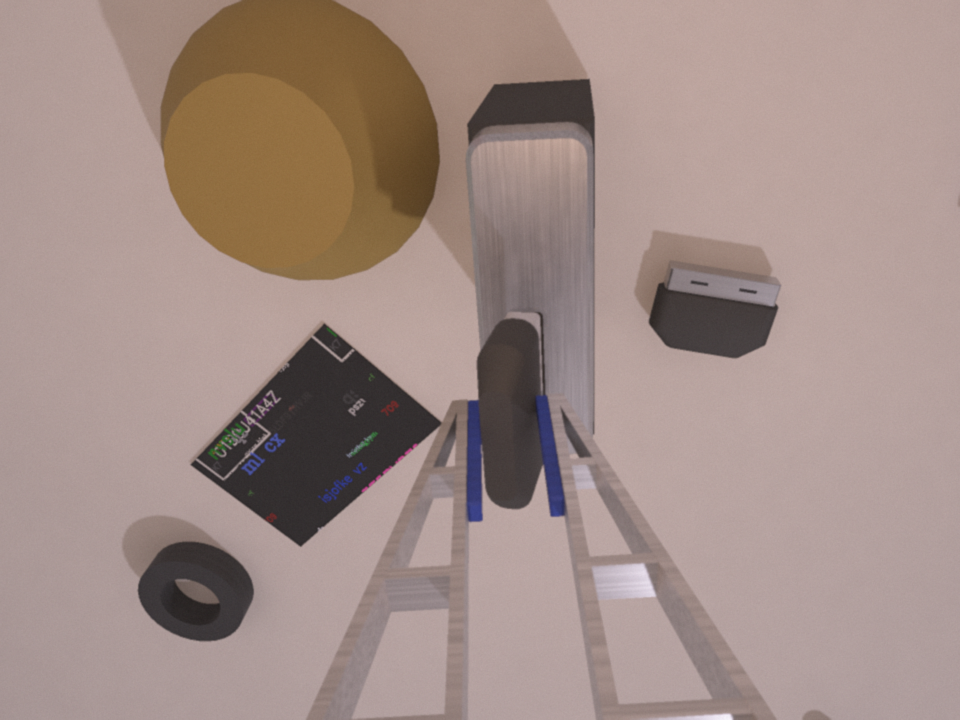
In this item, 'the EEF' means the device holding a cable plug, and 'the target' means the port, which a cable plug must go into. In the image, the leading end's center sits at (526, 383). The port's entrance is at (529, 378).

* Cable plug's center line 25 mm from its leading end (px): (499, 445)
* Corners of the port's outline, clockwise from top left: (509, 312), (543, 311), (547, 438), (516, 438)
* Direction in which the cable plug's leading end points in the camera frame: [0.26, -0.43, 0.86]
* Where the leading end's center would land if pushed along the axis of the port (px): (529, 360)
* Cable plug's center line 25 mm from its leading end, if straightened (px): (518, 449)

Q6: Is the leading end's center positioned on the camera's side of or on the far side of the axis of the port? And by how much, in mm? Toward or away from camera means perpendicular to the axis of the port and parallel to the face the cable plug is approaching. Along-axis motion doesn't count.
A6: Camera's side, 4.5 mm

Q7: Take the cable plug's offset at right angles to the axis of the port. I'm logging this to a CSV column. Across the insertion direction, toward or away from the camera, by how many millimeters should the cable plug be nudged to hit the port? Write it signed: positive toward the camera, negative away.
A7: -4.5

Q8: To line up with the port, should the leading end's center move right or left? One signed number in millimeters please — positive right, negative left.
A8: 0.5

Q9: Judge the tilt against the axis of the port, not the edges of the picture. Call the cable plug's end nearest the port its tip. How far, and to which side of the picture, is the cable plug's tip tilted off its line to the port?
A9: 8.5° to the right

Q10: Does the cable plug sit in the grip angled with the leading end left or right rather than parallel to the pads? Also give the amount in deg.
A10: Right, 15.0 degrees
